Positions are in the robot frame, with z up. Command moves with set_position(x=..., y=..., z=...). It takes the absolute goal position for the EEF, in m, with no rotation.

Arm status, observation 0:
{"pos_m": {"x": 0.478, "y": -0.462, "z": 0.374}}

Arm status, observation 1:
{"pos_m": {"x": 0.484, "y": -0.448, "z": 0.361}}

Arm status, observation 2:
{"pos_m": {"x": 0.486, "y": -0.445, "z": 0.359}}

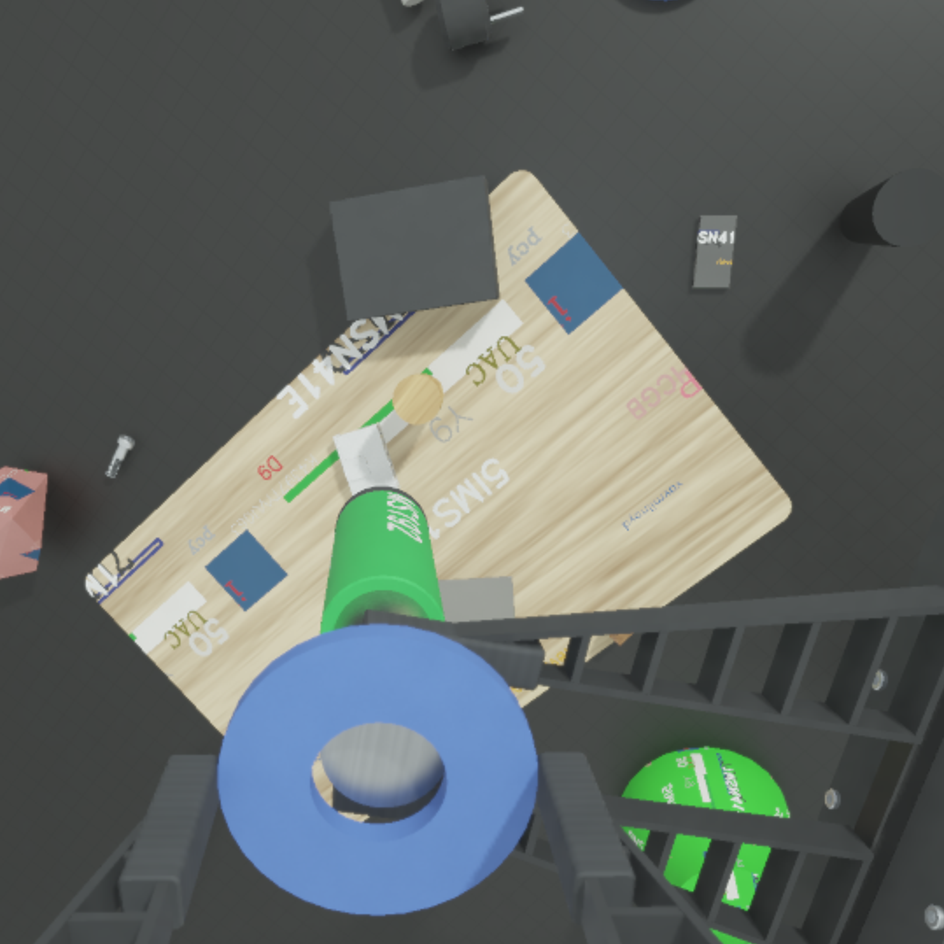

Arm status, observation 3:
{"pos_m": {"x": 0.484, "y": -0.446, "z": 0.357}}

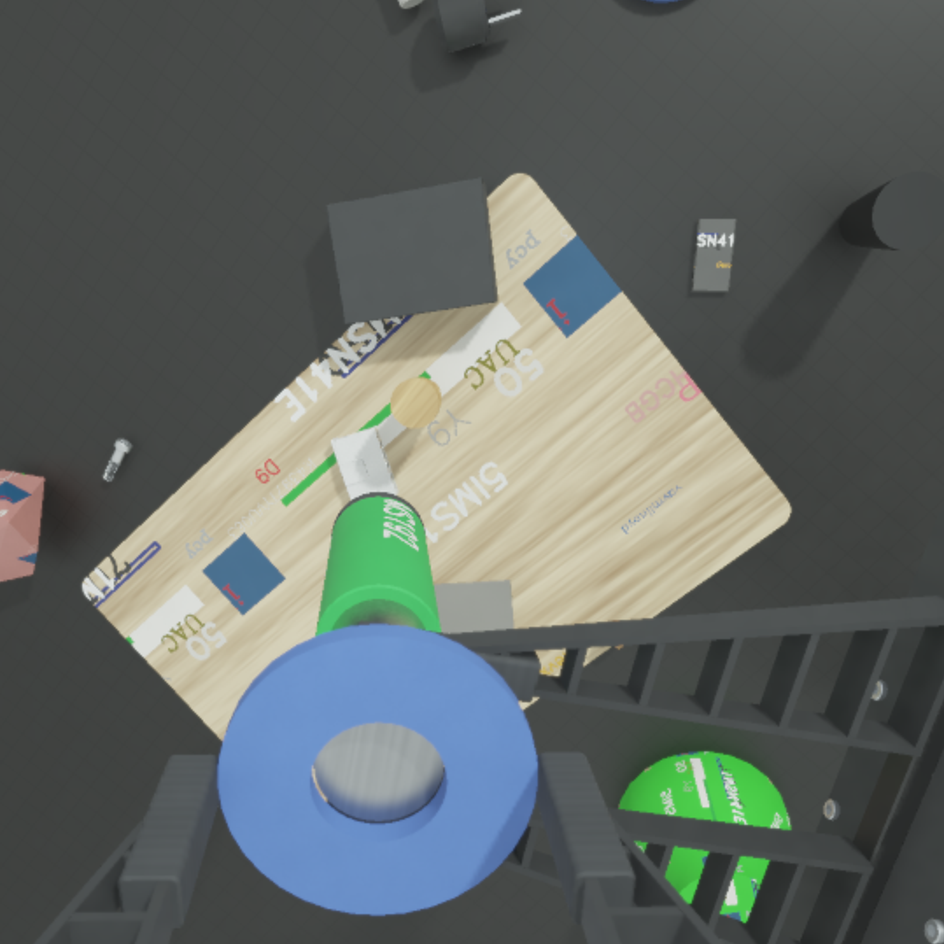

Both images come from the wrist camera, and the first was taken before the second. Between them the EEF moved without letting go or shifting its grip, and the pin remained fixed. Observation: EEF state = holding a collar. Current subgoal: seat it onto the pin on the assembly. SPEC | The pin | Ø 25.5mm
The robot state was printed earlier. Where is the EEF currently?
{"x": 0.484, "y": -0.446, "z": 0.357}
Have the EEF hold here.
set_position(x=0.484, y=-0.446, z=0.357)
